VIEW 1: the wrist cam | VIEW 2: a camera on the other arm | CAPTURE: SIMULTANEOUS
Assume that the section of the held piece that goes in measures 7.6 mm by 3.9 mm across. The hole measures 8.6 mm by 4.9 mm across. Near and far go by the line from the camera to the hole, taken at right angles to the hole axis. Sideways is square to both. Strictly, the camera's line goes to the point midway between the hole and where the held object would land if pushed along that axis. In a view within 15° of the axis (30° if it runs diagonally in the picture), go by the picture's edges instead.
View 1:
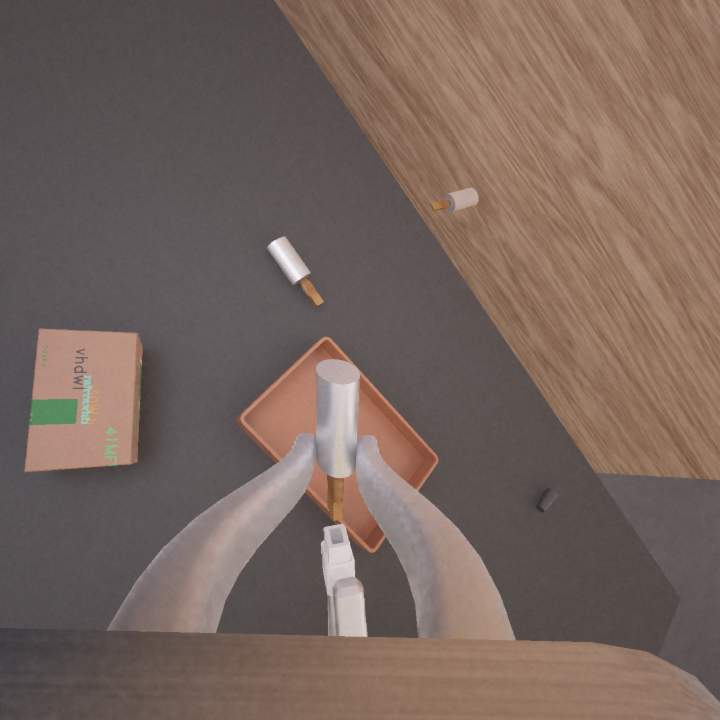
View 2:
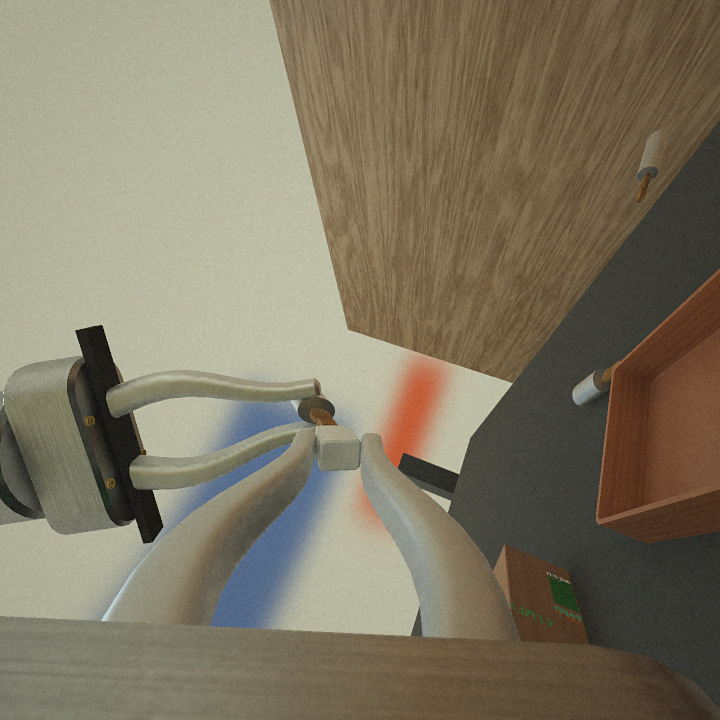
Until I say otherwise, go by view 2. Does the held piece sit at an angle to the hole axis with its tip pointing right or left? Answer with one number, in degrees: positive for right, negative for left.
3
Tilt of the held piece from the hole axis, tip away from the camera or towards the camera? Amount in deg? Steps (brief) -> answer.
Tip at (329, 428)
50 mm back along its center line: (307, 398)
If it were straight, that would be at (315, 402)
The difference has a component of 6.7 px towards the camera
At about 1.67 px/mm, that's 6.7 / 1.67 = 4.0 mm
Its tail end leans asin(4.0 / 50) = 5° that way, so its tip points away from the camera
=> Away, 5°
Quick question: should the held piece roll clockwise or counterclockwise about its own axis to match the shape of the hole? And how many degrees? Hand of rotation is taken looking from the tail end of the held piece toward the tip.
Clockwise, 8°
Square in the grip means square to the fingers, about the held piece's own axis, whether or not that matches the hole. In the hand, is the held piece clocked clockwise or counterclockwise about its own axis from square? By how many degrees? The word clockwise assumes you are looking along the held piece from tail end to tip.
Counterclockwise, 21°
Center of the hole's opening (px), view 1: (336, 535)
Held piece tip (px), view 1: (334, 513)
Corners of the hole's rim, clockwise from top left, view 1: (328, 529), (340, 527), (344, 542), (332, 544)
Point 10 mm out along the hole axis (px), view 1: (335, 516)
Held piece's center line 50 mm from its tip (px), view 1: (336, 407)
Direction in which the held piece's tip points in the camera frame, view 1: [-0.03, 0.92, 0.40]
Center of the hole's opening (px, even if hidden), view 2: (330, 435)
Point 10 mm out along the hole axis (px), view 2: (326, 428)
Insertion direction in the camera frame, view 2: [0.23, 0.13, -0.97]
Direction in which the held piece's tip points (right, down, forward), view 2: [0.31, 0.17, -0.93]
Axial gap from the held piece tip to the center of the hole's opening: 10.1 mm
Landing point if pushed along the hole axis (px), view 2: (333, 435)
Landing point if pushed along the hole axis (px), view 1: (335, 533)
